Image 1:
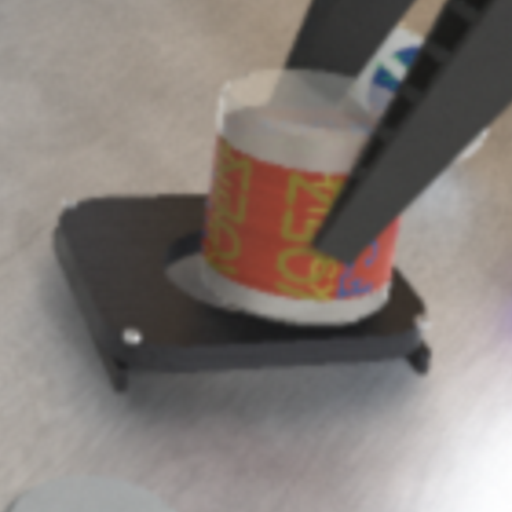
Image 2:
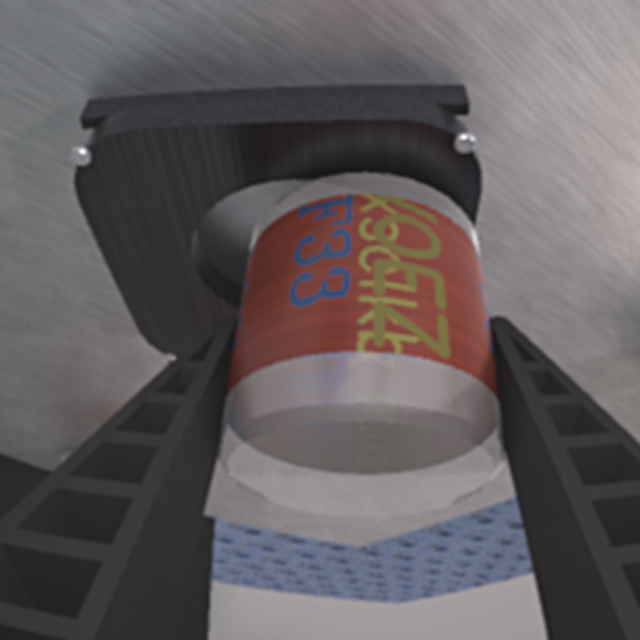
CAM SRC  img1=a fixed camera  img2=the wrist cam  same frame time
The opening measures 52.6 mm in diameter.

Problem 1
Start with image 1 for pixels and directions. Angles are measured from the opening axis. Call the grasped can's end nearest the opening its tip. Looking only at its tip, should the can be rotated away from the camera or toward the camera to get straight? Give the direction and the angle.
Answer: Away from the camera, 3°
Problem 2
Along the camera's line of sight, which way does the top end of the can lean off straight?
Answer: Away from the camera
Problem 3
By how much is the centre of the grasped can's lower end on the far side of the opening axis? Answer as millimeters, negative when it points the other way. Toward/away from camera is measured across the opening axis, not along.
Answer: -11.9
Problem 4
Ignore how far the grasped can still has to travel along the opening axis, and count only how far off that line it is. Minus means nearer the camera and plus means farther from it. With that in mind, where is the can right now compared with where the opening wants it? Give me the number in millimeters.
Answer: -11.9 mm
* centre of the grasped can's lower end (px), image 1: [292, 286]
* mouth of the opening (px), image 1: [255, 268]
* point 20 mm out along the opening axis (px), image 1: [264, 204]
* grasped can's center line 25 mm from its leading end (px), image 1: [304, 201]
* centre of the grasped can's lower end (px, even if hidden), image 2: [364, 252]
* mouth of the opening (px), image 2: [301, 261]
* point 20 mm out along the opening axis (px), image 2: [298, 332]
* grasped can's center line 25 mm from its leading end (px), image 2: [363, 345]
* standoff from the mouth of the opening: 2.3 mm
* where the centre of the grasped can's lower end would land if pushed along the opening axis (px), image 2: [364, 245]
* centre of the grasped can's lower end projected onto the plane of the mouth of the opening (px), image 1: [291, 293]
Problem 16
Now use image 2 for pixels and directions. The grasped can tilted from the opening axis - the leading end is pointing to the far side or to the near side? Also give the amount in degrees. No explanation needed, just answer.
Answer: far side, 1°
